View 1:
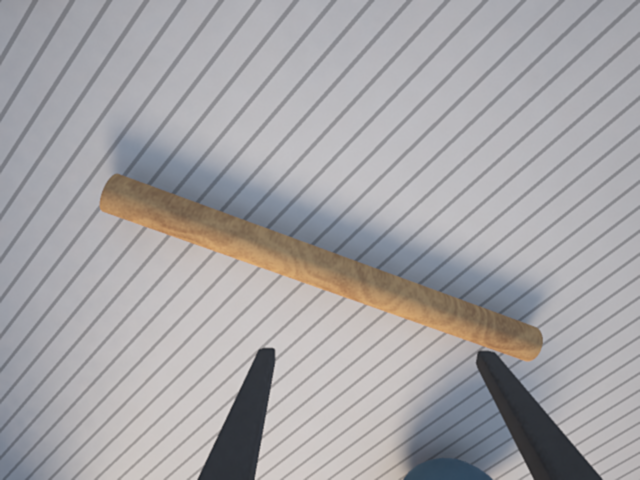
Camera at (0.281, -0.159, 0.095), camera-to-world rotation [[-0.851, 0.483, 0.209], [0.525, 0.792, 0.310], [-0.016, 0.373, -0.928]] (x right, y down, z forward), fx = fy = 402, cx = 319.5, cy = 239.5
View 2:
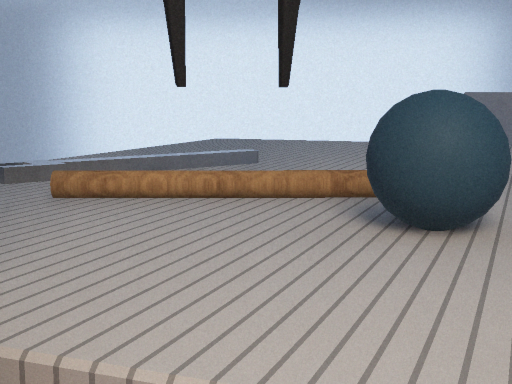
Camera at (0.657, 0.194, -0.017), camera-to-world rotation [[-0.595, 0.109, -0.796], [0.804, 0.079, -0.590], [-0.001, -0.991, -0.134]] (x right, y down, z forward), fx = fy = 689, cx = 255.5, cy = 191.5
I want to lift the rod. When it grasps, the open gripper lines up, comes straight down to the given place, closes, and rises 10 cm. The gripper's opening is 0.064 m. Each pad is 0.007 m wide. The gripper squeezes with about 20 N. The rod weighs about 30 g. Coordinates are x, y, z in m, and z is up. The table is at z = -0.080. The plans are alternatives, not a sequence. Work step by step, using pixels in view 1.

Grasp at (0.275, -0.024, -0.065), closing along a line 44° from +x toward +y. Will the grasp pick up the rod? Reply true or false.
Open fingertips: (460, 386) and (514, 275)
Their height above the table: 0.015 m
Way in: clear.
The fingers overlap it by 0.003 m from their tips.
They meet a corner or a slope.
That's too steep for friction to hold.
Answer: false

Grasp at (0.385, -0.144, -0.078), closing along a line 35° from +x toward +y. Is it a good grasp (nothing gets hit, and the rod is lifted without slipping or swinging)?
Open fingertips: (136, 291) and (172, 173)
Their height above the table: 0.002 m
Way in: clear.
The fingers overlap it by 0.015 m from their tips.
Width at the pads: 0.017 m
Once gripped, the pads press on it about 5° from head-on.
Weight: about 30 g
Center of mass: (334, 273), 0.084 m horizontally from the middle of where it's gripped
The pads can hold that.
Answer: Yes.
